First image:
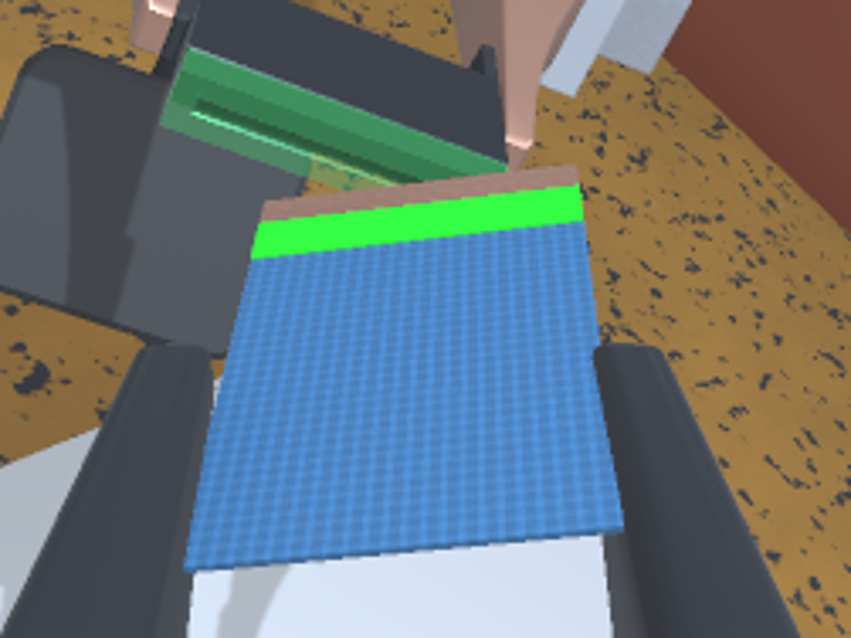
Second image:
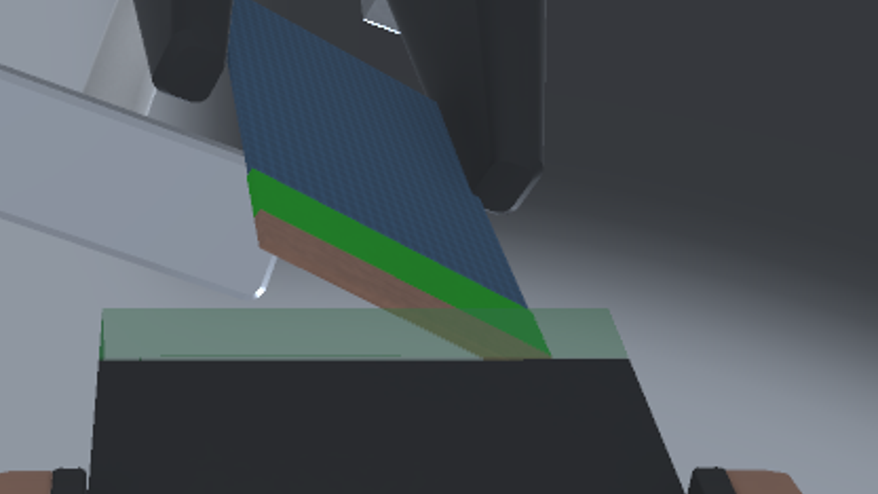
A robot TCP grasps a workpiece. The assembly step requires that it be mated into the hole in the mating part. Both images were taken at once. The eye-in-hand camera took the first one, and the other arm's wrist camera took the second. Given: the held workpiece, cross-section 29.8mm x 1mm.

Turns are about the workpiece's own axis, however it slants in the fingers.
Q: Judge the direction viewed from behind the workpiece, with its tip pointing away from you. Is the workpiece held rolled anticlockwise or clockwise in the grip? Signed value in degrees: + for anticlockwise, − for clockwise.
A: 9
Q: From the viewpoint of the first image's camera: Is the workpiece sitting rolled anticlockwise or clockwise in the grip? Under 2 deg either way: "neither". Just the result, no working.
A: anticlockwise
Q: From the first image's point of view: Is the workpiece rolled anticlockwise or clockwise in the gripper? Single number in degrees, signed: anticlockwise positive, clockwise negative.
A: 9
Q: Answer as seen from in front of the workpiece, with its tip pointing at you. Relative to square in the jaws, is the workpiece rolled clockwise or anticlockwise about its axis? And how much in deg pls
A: 9 deg clockwise
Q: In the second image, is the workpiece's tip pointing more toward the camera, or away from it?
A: toward
